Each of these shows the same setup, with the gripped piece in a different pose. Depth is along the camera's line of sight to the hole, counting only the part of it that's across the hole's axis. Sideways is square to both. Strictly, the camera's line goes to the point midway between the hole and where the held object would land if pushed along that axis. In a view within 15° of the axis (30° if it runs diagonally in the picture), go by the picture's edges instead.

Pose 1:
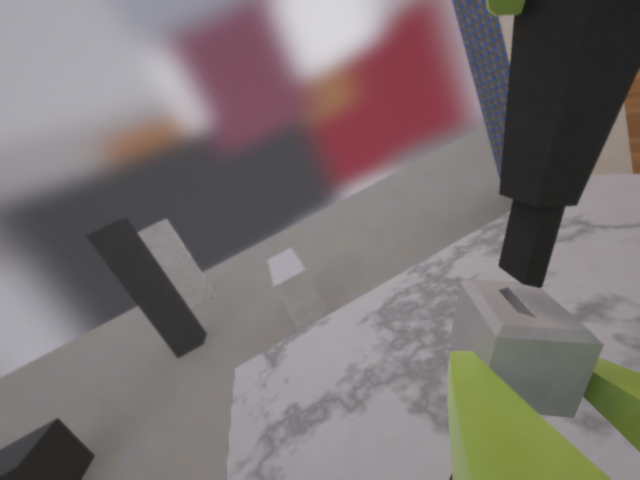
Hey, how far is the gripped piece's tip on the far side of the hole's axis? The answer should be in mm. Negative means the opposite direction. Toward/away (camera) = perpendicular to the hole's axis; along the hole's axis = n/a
1.8
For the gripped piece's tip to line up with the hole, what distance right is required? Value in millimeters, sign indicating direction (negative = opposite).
1.0
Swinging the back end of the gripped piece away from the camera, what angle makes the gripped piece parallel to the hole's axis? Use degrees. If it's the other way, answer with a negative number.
0.0
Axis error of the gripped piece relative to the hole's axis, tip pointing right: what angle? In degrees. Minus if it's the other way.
0.0
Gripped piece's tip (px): x=515, y=275

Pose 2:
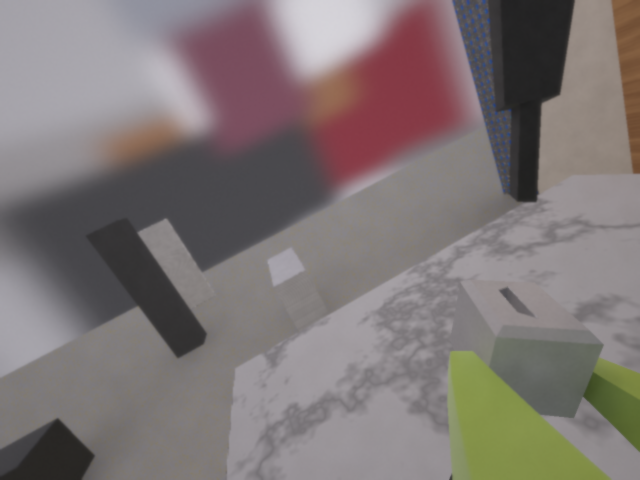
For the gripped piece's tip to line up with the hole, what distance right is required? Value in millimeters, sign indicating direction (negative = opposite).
3.1
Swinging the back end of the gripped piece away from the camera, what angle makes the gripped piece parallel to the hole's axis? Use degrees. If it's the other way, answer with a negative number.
0.0
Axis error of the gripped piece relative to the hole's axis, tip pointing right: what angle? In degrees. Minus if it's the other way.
9.3
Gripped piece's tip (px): x=520, y=197

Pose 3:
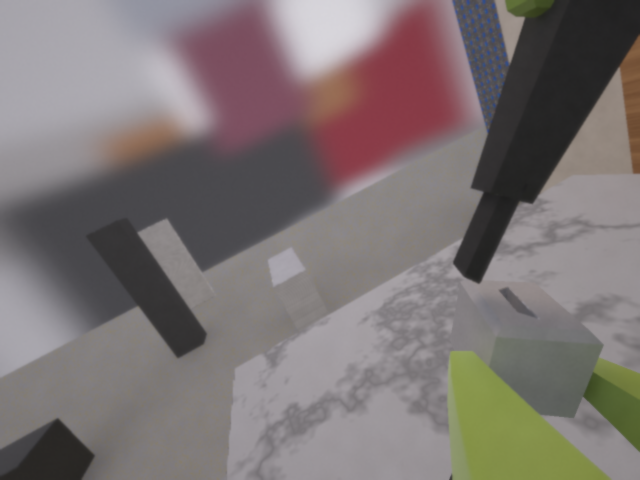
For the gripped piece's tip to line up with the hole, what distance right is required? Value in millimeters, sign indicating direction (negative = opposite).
10.3
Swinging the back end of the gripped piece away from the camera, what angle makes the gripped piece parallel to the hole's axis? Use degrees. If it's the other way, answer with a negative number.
-11.9
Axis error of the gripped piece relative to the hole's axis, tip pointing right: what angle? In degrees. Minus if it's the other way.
-11.6
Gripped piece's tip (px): x=463, y=271

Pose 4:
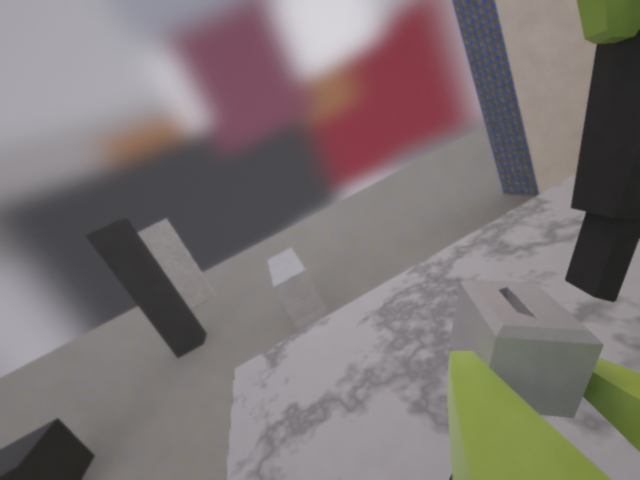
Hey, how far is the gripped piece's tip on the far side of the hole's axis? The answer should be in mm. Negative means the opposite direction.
11.2
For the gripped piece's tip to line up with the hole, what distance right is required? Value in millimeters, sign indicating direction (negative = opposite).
-10.8
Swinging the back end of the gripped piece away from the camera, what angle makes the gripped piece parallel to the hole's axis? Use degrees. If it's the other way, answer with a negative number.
-5.7
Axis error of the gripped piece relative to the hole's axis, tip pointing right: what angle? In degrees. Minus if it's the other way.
0.0
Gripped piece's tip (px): x=584, y=289

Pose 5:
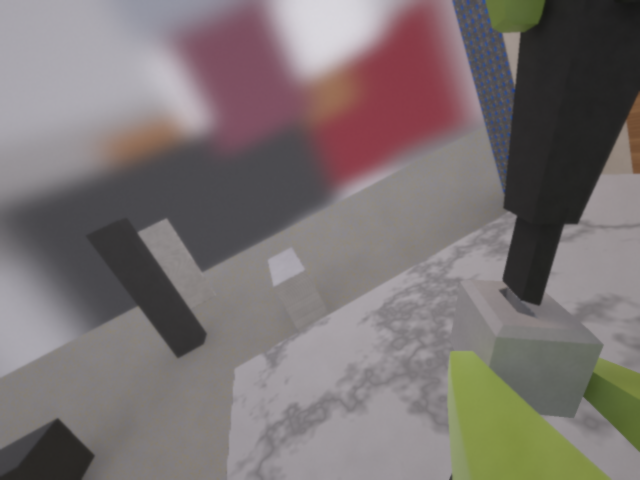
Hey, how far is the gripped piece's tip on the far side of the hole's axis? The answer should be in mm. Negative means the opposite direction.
0.0
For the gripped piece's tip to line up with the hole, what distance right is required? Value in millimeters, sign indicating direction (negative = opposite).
0.0
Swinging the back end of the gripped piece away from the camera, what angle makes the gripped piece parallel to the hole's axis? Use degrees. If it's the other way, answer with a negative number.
0.0
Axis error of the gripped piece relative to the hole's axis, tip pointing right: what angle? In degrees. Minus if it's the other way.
0.0
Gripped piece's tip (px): x=517, y=290

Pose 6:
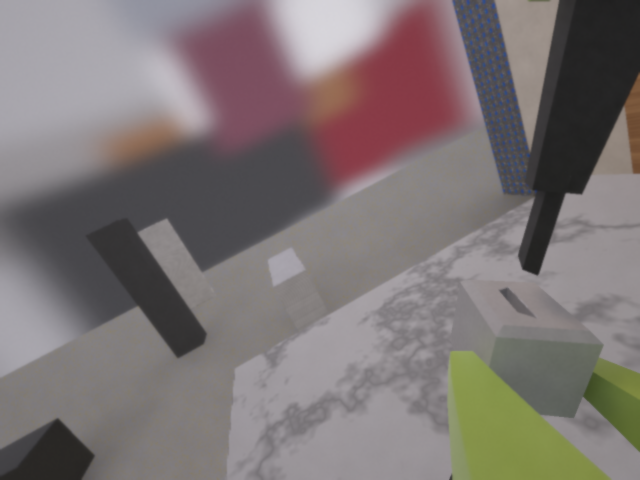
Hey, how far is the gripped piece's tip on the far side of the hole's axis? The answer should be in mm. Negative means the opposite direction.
4.3
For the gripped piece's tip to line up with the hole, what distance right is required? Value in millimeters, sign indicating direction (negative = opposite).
-0.4
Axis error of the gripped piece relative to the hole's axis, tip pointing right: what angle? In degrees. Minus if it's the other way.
-2.1
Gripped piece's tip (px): x=526, y=263

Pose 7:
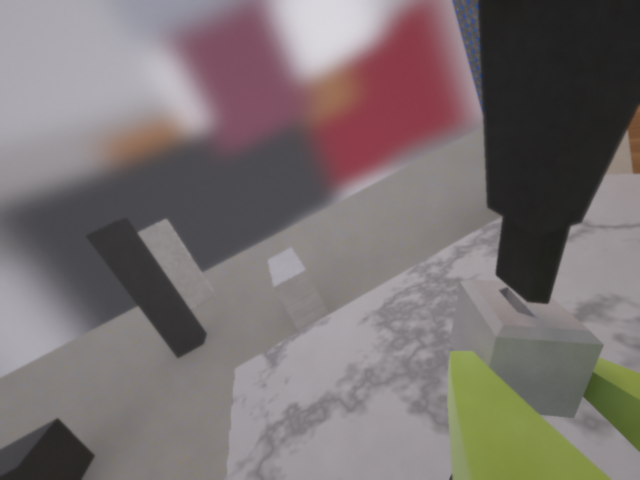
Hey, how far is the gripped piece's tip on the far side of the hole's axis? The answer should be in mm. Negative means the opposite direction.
-4.7
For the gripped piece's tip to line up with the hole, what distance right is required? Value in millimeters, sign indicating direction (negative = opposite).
0.4
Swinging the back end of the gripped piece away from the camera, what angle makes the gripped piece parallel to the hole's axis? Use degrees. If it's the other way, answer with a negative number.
17.3
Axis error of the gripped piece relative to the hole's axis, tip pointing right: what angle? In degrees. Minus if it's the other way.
2.1
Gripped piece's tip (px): x=516, y=286

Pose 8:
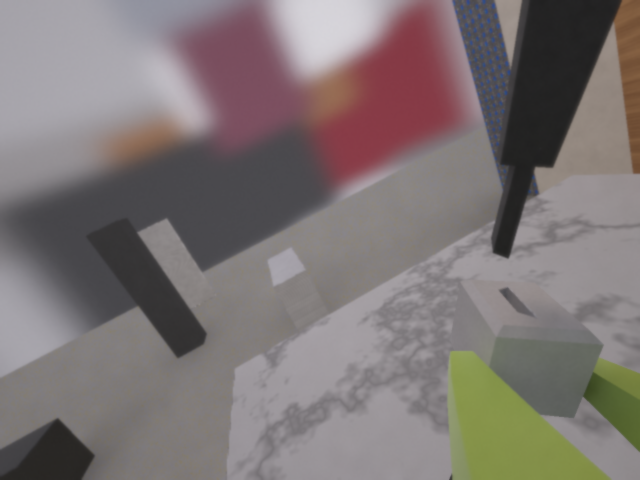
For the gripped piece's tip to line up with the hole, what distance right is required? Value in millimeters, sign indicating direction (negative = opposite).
5.0
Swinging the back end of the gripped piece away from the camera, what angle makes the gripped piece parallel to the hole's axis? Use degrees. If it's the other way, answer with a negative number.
0.8
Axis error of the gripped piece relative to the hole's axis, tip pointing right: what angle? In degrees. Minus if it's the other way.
-2.3
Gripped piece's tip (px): x=498, y=246
